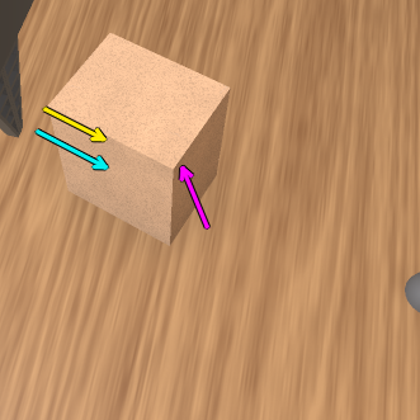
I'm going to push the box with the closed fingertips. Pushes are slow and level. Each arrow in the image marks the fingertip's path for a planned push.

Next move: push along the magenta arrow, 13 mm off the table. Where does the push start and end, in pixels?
From [207, 226] to [182, 168]

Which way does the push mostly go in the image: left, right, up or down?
up

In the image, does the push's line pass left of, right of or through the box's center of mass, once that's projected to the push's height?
Right of it

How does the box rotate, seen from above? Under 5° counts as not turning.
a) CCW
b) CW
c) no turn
a
